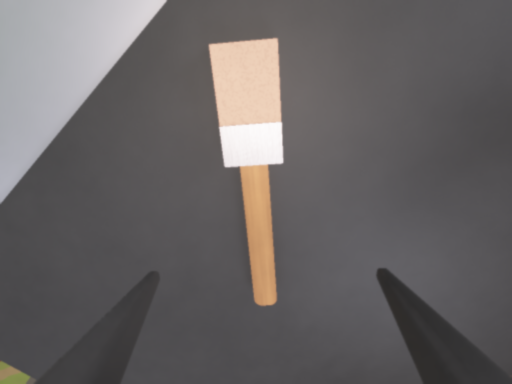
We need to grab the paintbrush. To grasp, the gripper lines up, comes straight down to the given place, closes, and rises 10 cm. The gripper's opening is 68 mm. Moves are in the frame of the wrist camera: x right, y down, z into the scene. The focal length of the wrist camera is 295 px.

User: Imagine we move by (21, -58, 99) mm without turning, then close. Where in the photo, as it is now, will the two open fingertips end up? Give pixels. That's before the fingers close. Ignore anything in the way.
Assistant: (240, 143) and (345, 140)

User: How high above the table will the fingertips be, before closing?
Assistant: 4 mm

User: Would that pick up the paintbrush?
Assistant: No.
